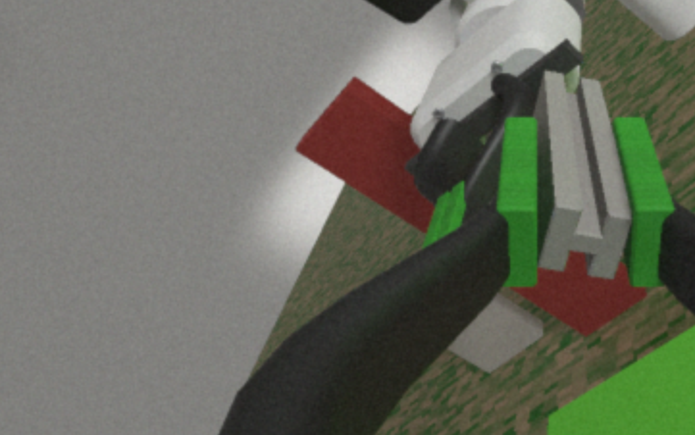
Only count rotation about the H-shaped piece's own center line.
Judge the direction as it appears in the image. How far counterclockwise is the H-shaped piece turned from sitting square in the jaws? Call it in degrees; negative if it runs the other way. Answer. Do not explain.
-13
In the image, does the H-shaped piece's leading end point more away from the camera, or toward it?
Away
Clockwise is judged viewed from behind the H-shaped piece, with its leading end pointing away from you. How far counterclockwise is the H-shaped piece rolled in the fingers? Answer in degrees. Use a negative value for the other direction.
-13
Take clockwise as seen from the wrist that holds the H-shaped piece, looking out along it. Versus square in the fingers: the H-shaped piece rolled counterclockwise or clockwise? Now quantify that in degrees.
Clockwise, 13°
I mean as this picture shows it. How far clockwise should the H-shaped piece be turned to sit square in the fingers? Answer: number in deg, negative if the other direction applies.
-13
